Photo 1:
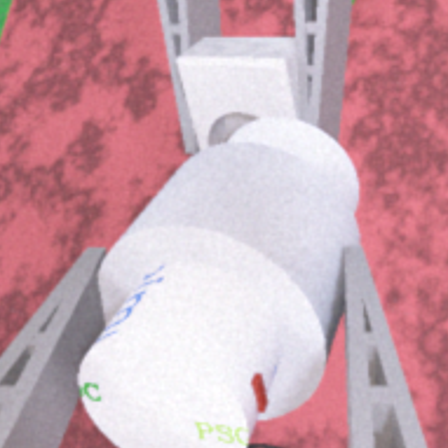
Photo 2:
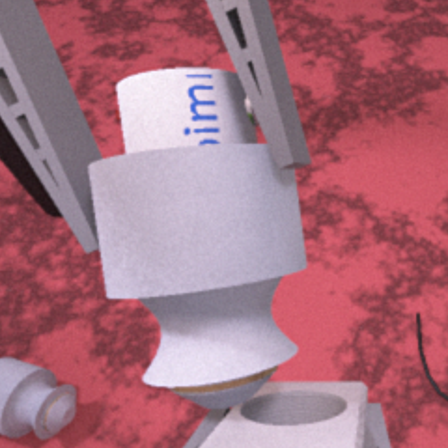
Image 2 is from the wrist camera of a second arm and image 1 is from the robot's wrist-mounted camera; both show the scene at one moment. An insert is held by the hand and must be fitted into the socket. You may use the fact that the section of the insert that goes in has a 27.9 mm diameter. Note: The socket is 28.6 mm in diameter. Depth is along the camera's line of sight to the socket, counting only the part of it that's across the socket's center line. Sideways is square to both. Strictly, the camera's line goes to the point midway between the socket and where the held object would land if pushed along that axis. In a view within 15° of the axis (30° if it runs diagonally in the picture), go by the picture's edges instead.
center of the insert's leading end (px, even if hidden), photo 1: [299, 161]

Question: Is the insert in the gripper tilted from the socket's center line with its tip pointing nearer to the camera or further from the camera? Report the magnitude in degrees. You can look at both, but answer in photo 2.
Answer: 0 deg
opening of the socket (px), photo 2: [294, 406]
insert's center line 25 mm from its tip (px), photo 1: [270, 212]
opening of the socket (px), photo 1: [248, 153]

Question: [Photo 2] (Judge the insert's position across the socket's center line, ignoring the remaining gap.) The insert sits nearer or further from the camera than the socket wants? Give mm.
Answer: Further, 4.0 mm.

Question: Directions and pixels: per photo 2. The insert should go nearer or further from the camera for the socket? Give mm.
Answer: Nearer, 4.0 mm.
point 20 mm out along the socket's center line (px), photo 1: [215, 192]
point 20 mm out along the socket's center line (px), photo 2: [294, 332]
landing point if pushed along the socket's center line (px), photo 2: [228, 405]
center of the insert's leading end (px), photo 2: [228, 400]
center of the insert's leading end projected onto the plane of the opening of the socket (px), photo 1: [301, 158]

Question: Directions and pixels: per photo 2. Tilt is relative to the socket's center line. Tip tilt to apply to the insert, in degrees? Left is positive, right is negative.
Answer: +7°

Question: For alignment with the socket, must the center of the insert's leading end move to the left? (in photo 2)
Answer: no

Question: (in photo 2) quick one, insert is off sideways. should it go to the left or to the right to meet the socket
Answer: to the right
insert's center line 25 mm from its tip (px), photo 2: [216, 308]

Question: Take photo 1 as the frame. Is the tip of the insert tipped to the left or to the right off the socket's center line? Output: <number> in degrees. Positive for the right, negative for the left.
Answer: -4
